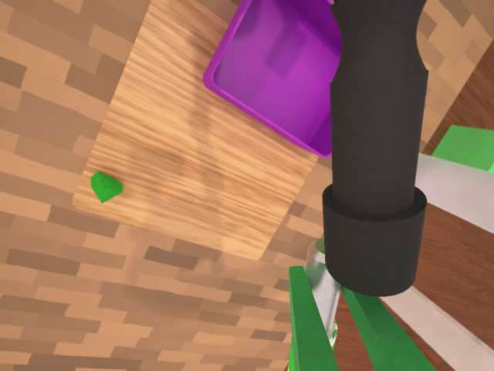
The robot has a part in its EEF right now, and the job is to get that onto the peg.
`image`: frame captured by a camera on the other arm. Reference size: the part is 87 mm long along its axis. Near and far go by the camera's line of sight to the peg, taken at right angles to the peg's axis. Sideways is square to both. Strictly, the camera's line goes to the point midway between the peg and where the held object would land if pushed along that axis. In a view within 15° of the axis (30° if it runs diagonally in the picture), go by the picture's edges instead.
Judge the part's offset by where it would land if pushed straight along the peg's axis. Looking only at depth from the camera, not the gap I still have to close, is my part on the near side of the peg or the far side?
It's on the near side.
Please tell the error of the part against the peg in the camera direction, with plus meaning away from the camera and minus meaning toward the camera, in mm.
-5.6 mm
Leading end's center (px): [367, 263]
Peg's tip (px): [328, 246]
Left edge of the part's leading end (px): [326, 256]
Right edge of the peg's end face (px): [342, 250]
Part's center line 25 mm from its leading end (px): [370, 187]
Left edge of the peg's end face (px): [315, 242]
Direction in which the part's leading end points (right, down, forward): [0.17, 0.89, 0.42]
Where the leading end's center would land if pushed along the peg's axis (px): [366, 269]
